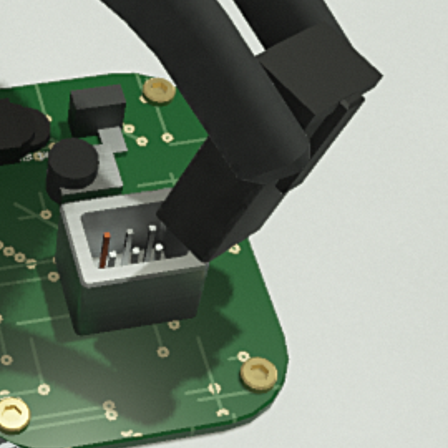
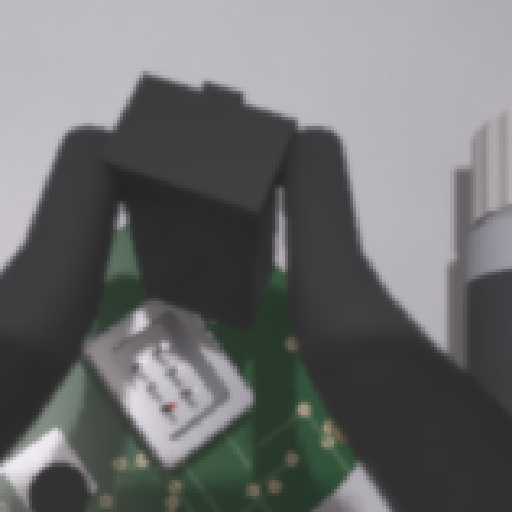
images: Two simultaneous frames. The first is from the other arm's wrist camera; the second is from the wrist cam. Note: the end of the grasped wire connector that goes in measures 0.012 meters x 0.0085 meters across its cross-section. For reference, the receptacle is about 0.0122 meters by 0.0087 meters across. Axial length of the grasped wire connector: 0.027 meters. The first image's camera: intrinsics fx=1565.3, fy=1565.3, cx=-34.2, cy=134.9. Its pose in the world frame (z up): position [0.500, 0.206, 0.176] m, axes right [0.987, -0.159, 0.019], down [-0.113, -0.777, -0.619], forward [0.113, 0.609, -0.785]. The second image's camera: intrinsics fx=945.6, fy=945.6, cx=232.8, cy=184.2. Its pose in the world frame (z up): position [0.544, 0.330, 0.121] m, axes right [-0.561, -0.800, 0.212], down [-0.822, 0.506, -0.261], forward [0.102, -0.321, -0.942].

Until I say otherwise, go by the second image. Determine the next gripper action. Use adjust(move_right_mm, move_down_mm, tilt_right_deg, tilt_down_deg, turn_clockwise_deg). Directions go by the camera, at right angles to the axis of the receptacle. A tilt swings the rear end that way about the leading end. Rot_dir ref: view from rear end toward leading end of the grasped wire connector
adjust(-2.2, 9.0, 12, 14, 31)
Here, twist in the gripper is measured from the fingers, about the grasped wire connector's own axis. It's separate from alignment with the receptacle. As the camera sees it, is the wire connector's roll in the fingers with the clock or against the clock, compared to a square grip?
with the clock
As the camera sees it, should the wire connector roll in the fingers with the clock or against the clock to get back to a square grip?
against the clock
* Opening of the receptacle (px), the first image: [134, 234]
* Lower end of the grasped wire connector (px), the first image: [208, 222]
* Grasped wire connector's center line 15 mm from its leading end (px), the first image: [267, 139]
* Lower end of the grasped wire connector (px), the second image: [209, 279]
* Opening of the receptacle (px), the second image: [171, 374]
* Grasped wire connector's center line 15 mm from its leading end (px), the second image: [204, 210]
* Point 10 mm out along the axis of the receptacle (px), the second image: [186, 367]
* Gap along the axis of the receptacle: 11.2 mm
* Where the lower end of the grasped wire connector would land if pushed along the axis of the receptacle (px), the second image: [191, 295]
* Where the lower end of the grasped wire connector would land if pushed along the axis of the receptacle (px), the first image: [195, 274]
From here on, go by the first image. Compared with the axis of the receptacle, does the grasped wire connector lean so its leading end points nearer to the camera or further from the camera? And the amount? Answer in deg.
Nearer, 10°
